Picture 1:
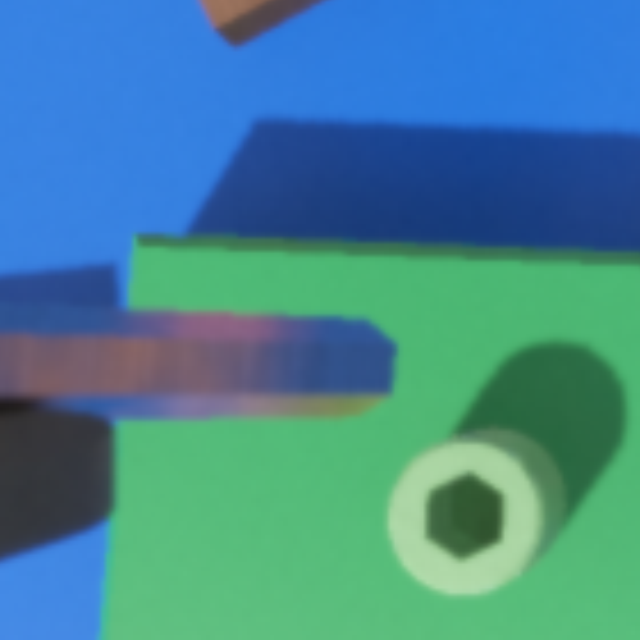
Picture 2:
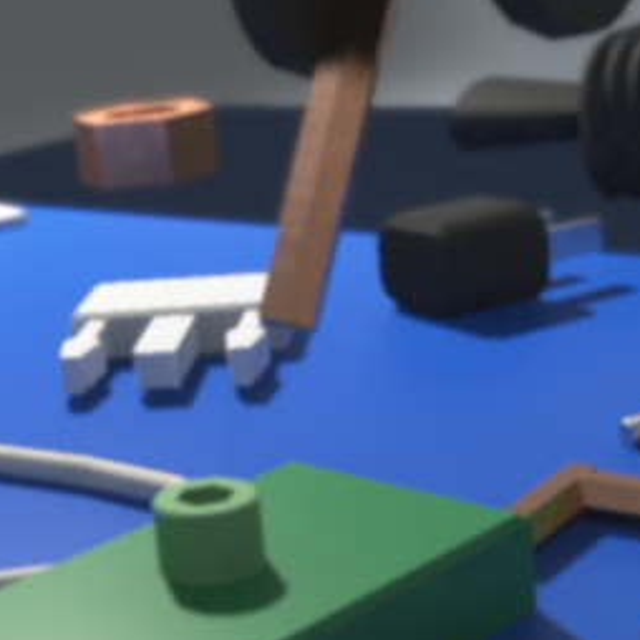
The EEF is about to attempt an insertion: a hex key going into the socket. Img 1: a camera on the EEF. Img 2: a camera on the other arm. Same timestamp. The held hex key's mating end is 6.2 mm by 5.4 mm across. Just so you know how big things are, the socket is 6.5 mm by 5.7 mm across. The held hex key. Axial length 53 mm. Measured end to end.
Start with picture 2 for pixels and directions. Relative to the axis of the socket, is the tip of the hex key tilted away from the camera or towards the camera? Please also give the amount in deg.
17 deg towards
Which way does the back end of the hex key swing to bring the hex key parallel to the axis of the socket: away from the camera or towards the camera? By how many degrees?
17 deg towards
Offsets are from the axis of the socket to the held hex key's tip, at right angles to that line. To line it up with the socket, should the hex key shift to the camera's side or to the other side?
the other side
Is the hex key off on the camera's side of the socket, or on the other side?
the camera's side
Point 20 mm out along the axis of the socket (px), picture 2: [185, 306]
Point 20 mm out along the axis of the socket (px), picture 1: [381, 553]
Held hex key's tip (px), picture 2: [286, 328]
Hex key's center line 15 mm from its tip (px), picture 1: [184, 364]
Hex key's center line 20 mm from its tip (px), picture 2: [334, 125]
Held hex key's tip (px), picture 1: [366, 367]
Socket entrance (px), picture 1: [465, 516]
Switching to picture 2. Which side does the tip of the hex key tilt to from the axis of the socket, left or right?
Left
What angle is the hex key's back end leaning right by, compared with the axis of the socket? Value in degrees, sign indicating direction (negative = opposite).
19
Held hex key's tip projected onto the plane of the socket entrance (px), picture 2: [302, 510]
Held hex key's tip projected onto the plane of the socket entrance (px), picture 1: [444, 354]
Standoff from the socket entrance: 18.5 mm
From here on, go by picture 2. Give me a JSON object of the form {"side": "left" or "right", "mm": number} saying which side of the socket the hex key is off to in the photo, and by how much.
{"side": "right", "mm": 9.5}
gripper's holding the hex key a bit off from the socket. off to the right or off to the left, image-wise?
to the right
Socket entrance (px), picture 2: [205, 495]
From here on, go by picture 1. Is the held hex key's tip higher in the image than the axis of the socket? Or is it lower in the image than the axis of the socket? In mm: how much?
11.4 mm higher
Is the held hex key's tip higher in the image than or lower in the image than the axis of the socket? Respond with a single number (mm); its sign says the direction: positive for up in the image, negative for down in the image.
11.4
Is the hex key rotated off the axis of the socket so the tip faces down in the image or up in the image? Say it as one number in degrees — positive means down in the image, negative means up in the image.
10
